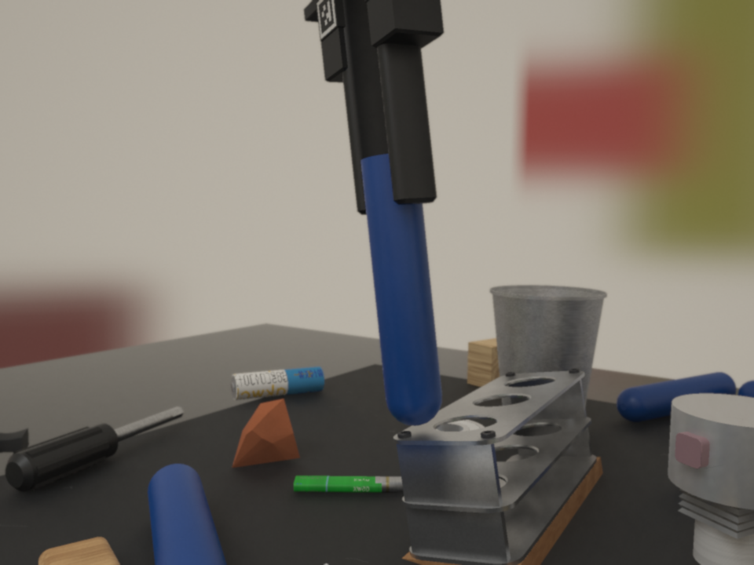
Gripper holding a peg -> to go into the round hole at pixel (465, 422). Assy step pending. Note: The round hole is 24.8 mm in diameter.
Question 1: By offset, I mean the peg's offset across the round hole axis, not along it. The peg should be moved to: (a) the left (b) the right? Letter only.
b
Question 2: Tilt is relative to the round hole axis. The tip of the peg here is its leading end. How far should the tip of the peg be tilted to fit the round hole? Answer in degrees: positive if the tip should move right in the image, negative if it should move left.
+2°
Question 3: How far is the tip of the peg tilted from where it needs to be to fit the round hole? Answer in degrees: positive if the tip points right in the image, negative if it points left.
-2°
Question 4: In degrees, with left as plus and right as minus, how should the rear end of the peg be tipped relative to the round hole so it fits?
+2°
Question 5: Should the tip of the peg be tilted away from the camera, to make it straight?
No
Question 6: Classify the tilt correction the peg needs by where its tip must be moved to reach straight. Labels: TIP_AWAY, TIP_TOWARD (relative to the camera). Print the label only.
TIP_TOWARD
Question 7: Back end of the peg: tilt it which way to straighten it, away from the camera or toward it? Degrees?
Away from the camera, 2°
